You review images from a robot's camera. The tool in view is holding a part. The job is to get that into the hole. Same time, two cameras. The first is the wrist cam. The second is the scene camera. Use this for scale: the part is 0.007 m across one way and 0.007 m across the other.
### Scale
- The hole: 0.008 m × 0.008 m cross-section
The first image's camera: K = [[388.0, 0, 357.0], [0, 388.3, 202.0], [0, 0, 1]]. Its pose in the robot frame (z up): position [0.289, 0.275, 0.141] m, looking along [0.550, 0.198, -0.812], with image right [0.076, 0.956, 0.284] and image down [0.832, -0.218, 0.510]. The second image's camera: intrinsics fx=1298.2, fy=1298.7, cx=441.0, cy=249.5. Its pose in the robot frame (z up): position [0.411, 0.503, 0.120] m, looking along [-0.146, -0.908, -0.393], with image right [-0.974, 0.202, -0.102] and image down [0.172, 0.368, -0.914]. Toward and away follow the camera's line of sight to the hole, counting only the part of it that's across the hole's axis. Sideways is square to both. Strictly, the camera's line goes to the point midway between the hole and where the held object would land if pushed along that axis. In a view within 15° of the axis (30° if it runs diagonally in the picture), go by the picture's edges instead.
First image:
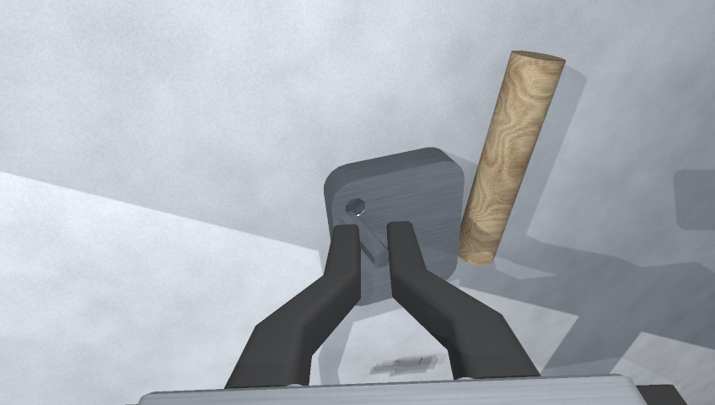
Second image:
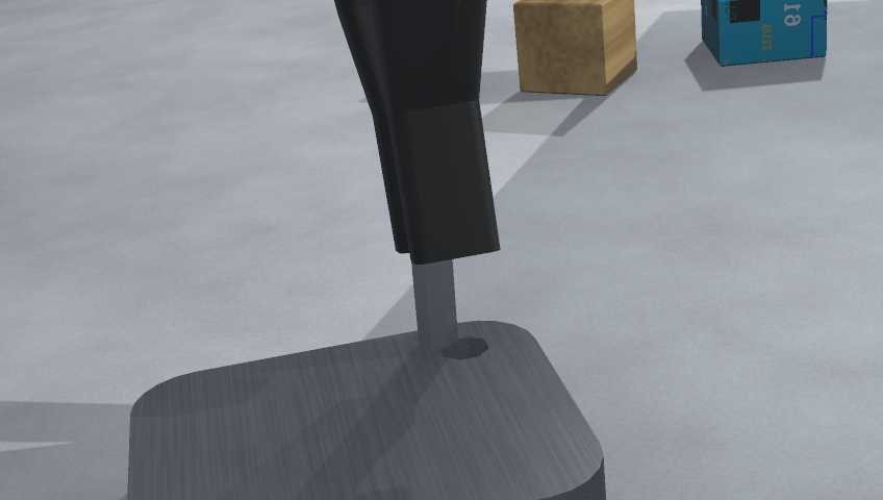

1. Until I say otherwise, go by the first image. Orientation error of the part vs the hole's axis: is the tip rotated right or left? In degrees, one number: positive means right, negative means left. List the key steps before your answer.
Tip at (348, 218)
20 mm back along its center line: (371, 246)
If it were straight, that would be at (362, 248)
The difference has a component of 9.3 px right
At about 2.75 px/mm, that's 9.3 / 2.75 = 3.4 mm
Its tail end leans asin(3.4 / 20) = 10° that way, so its tip points left
Answer: -10
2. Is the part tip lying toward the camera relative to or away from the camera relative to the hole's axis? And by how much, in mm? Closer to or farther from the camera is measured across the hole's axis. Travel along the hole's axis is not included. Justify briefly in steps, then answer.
The first image: tip at (348, 218), hole at (355, 207)
The second image: tip at (438, 336), hole at (464, 347)
Let g be the gap along the axis, d the offset away from the first image's camera, and s the offset to the right in the first image
s ≈ -4.7 mm
In the first image it looks 2.7 mm out along the axis: 0.59 g + 0.81 d + 0.02 s = 2.7
In the second image it looks 2.5 mm out along the axis: 0.89 g - 0.21 d - 0.41 s = 2.5
Solving: g = 1.2 mm, d = 2.5 mm
Answer: 2.5 mm away
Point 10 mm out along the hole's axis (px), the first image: (362, 221)
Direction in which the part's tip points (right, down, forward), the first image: [-0.45, -0.46, 0.76]
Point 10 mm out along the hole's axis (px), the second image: (458, 296)
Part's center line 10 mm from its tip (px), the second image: (434, 289)
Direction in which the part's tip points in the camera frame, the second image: [0.06, 0.83, 0.55]
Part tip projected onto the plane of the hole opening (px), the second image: (438, 342)
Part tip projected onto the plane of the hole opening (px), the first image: (347, 217)
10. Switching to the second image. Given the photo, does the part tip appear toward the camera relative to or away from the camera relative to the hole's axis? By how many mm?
3.1 mm away
